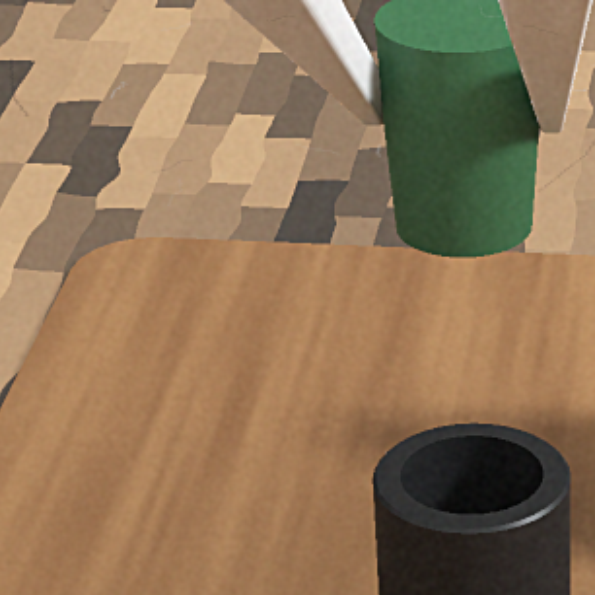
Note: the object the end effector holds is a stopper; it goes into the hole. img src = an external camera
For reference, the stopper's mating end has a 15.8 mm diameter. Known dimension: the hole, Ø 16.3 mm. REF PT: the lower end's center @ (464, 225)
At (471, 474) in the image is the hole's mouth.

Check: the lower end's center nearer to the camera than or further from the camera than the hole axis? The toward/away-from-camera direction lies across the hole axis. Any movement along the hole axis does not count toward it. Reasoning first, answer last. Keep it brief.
Lower end at (464, 225), hole at (471, 474)
Gap along the axis ≈ 34.1 mm
Pushed straight in, it lands at (471, 496)
Its miss has a component of 22.4 px nearer to the camera
Scale that way ≈ 4.9 px/mm
Offset = 22.4 / 4.9 = 4.6 mm
=> Nearer
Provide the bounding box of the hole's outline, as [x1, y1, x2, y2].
[400, 435, 543, 514]
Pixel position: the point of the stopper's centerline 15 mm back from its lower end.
(460, 92)
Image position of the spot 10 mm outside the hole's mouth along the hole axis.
(470, 399)
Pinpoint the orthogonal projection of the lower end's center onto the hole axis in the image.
(465, 205)
